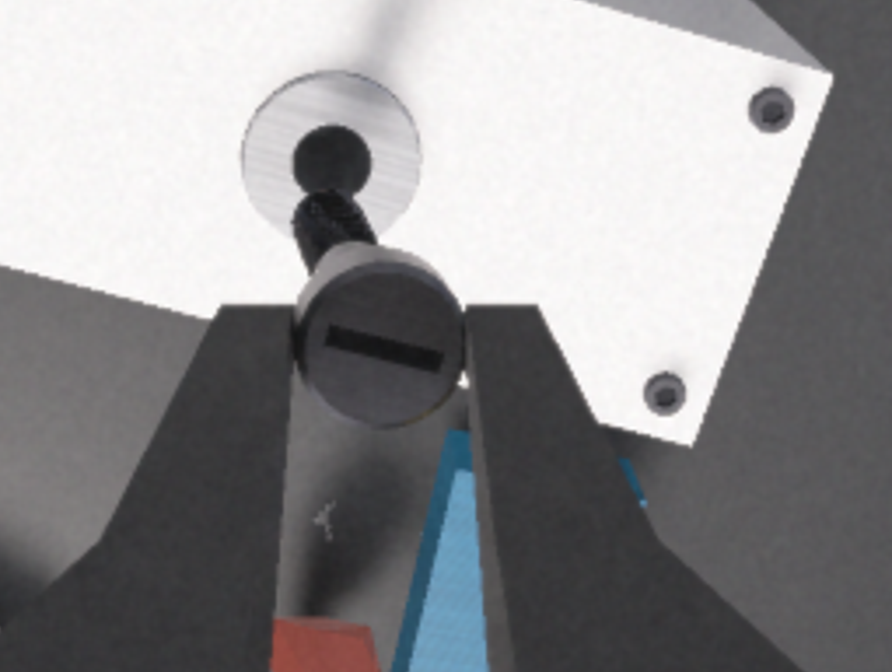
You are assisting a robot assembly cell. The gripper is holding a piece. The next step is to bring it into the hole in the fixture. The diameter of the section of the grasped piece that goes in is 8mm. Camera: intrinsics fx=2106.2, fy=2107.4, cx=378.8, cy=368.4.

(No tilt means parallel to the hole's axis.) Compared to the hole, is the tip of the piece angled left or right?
Left.
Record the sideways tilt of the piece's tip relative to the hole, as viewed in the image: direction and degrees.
Left, 4°
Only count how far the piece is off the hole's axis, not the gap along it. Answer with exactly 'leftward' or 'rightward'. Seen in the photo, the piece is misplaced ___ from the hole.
leftward
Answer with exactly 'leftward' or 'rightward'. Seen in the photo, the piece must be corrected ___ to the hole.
rightward
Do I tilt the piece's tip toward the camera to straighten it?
Yes.
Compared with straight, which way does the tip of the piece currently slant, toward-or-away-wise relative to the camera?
Away from the camera
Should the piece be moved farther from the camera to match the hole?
No
